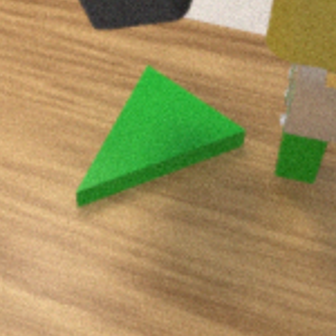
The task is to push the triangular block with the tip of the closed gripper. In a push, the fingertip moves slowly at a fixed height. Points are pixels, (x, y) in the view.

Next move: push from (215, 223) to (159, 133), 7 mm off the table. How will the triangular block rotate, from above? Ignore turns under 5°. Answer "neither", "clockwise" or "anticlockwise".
neither
